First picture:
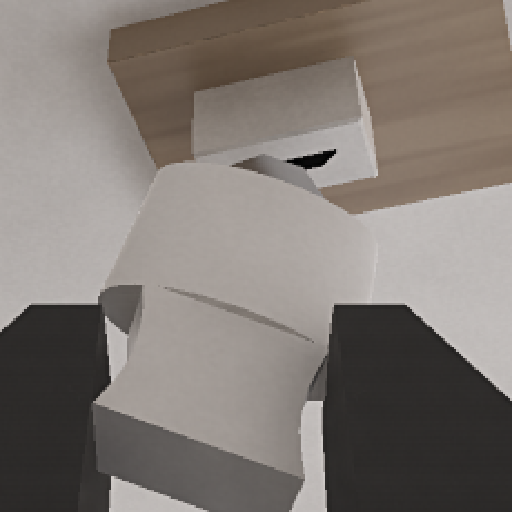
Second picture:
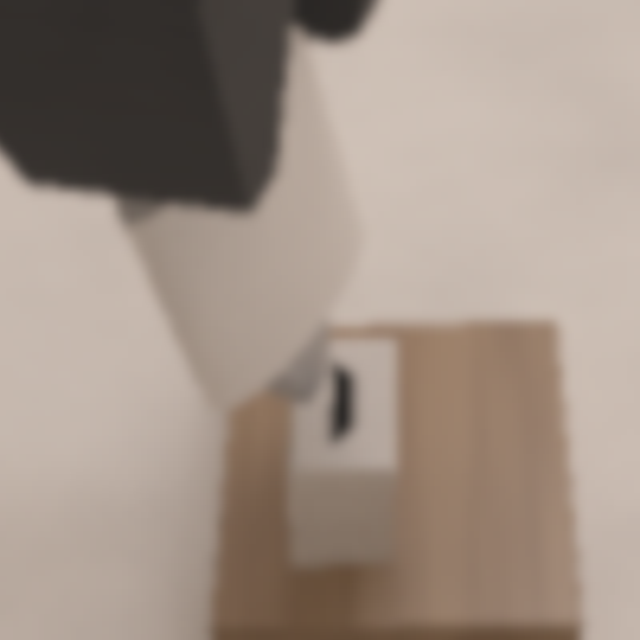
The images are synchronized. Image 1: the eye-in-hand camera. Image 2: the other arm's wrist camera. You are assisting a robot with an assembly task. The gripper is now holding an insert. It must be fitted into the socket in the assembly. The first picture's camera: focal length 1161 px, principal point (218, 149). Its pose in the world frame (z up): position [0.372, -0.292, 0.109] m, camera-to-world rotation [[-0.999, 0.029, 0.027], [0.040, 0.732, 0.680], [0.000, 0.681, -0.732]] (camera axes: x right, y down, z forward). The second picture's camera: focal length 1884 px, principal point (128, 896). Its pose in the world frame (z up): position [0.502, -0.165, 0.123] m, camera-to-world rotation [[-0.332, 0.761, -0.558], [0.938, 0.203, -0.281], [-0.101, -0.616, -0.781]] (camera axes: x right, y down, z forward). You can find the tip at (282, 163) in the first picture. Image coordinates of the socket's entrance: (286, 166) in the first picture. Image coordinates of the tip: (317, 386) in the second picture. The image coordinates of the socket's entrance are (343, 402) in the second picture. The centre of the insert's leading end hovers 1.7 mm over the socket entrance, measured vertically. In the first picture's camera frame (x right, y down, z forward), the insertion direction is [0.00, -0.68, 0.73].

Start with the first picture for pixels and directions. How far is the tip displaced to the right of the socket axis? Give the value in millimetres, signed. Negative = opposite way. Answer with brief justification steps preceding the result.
Tip at (282, 163), socket at (286, 166)
Gap along the axis ≈ 1.7 mm
Pushed straight in, it lands at (281, 152)
Its miss has a component of 3.7 px to the left
Scale that way ≈ 9.17 px/mm
Offset = 3.7 / 9.17 = 0.4 mm
Answer: -0.4

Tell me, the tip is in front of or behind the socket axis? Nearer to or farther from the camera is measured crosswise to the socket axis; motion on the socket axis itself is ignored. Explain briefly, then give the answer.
The first picture: tip at (282, 163), socket at (286, 166)
The second picture: tip at (317, 386), socket at (343, 402)
Let g be the gap along the axis, d the offset away from the first picture's camera, and s the offset to the right in the first picture
s ≈ -0.4 mm
In the first picture it looks -0.4 mm out along the axis: 0.69 g + 0.72 d = -0.4
In the second picture it looks -2.2 mm across the axis (right is positive): 0.97 d + 0.23 s = -2.2
Solving: g = 1.7 mm, d = -2.2 mm
Answer: in front

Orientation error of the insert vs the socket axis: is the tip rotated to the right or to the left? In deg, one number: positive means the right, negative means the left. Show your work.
Tip at (282, 163)
30 mm back along its center line: (226, 344)
If it were straight, that would be at (296, 397)
The difference has a component of 65.5 px to the left
At about 11.47 px/mm, that's 65.5 / 11.47 = 5.7 mm
Its back end leans asin(5.7 / 30) = 11° that way, so its tip points to the right
Answer: +11

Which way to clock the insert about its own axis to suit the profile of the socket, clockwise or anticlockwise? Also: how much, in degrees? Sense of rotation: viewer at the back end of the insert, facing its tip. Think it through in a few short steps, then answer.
Across its tip, its midline runs from (262, 156) to (302, 170)
Matched to the socket, that would run from (262, 166) to (302, 160)
So it's rolled about 31° clockwise
Answer: anticlockwise, 31°

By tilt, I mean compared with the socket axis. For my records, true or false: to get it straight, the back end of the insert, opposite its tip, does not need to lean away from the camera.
False

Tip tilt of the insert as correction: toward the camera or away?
As correction, the tip should be tilted 13° toward the camera.
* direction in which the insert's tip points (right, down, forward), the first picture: [0.21, -0.51, 0.84]
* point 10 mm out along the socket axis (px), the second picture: (341, 305)
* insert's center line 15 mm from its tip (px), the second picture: (267, 258)
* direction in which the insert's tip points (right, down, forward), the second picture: [0.36, 0.48, 0.80]
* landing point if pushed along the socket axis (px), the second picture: (317, 402)
